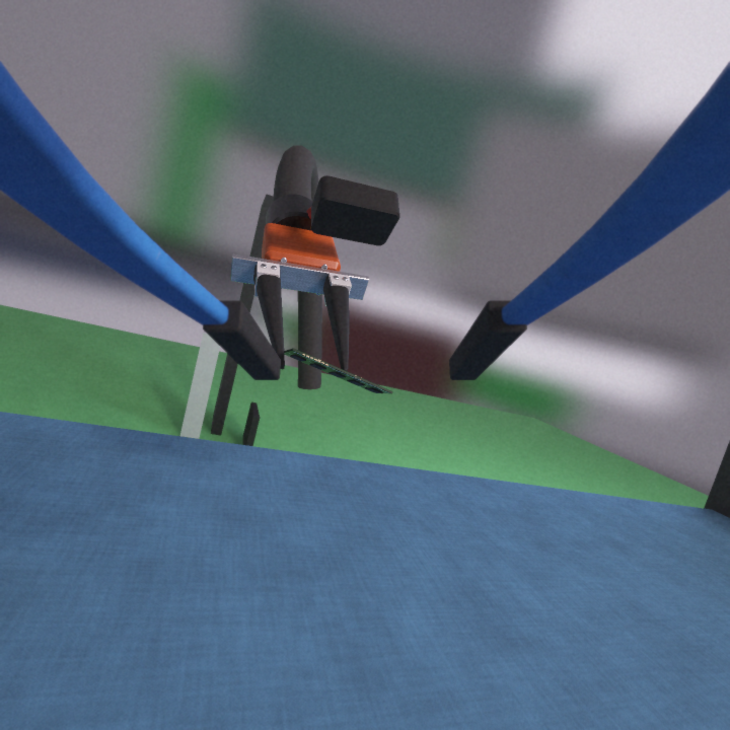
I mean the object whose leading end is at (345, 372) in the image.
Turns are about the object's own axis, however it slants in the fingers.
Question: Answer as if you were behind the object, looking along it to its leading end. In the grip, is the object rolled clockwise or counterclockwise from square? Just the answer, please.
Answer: Counterclockwise

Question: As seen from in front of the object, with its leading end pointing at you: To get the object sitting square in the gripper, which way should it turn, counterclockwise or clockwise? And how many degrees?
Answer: Counterclockwise, 18°
